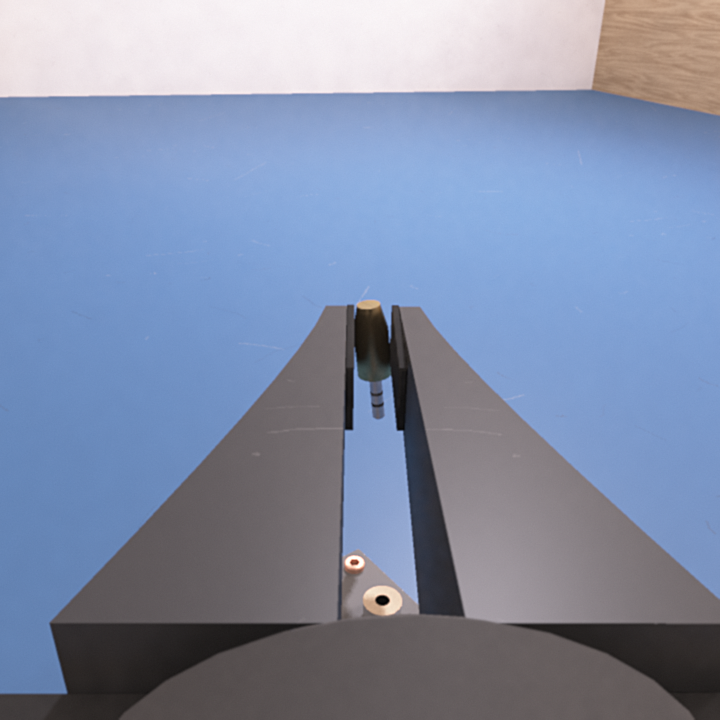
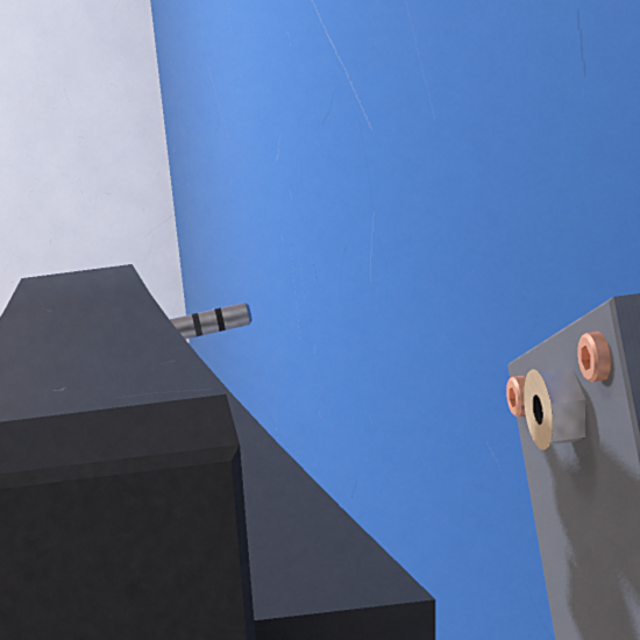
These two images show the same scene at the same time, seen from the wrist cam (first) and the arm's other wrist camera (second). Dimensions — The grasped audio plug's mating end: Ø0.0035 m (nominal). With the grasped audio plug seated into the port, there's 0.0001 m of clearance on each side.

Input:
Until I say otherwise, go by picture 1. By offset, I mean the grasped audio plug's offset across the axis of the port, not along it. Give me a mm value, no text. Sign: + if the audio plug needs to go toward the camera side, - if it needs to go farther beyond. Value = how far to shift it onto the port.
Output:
39.8
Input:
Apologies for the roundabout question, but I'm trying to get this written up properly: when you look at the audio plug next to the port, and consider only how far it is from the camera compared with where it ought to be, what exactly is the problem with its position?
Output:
It's too far from the camera
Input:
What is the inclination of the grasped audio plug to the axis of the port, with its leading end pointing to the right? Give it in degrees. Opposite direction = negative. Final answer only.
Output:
6
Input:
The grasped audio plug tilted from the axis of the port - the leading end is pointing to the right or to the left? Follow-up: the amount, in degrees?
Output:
6 degrees right
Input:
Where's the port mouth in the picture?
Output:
[382, 600]
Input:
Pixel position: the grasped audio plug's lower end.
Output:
[378, 417]
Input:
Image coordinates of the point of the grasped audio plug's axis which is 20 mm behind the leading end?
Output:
[373, 353]
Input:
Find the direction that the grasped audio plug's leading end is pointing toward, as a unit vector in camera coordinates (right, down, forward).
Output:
[0.08, 0.88, 0.46]
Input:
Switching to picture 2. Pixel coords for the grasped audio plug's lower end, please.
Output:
[250, 312]
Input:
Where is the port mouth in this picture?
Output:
[538, 409]
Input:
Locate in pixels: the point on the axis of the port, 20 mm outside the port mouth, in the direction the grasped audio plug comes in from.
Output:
[372, 429]
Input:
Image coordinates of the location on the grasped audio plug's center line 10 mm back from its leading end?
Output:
[185, 327]
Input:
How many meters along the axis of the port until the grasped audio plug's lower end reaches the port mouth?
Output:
0.0292 m
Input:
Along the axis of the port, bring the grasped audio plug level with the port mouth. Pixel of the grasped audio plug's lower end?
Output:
[445, 288]
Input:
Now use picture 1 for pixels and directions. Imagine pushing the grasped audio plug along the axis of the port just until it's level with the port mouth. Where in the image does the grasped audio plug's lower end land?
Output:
[376, 500]
